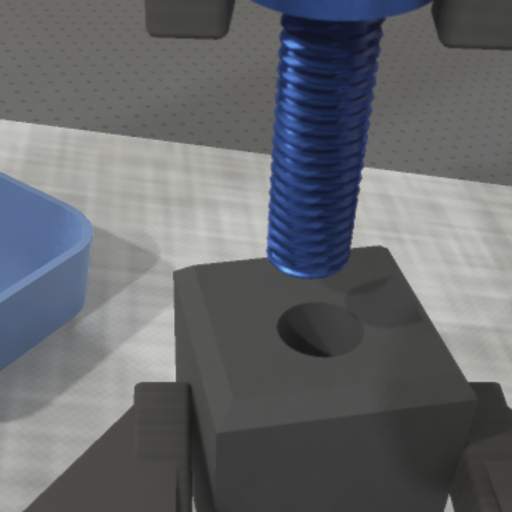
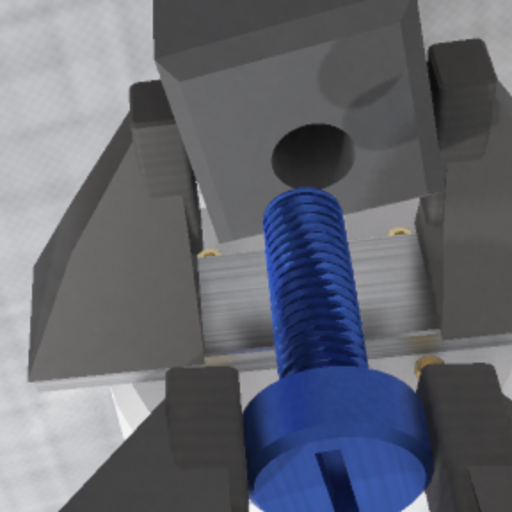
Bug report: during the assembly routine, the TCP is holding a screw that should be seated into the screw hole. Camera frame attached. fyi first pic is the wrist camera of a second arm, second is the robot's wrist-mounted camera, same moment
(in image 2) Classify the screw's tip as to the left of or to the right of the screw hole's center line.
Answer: left

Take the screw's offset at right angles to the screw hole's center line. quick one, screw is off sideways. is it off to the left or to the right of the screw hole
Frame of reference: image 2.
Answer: to the left

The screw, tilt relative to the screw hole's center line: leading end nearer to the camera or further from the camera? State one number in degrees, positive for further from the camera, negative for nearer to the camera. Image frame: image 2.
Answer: -2

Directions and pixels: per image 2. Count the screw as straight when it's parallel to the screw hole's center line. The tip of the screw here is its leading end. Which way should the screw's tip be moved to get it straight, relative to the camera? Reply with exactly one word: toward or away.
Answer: away
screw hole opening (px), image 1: (320, 328)
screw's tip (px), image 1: (307, 254)
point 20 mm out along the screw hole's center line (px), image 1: (337, 188)
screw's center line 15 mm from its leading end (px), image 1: (319, 139)
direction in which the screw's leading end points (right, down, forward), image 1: [0.02, 0.71, 0.70]
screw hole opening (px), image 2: (313, 157)
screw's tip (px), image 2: (302, 215)
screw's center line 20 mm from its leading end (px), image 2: (318, 339)
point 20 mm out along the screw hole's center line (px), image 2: (331, 264)
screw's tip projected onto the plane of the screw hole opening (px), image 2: (293, 158)
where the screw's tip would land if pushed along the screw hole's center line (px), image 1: (299, 327)
